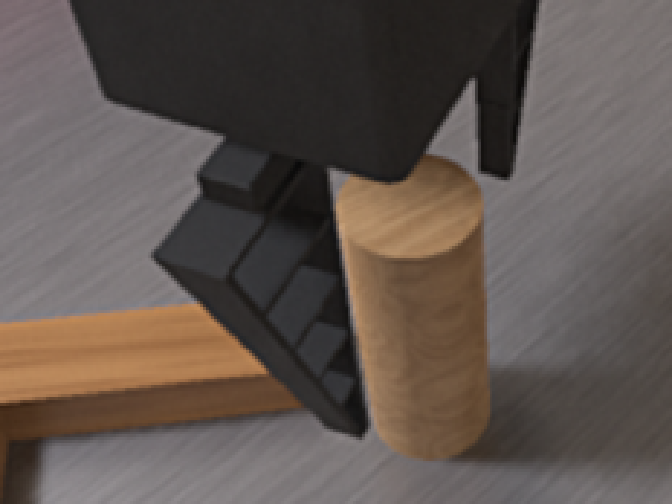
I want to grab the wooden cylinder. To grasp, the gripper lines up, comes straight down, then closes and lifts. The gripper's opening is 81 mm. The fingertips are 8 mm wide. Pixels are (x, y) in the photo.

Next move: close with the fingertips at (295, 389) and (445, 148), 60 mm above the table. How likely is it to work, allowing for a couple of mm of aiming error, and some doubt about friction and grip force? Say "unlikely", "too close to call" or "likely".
too close to call
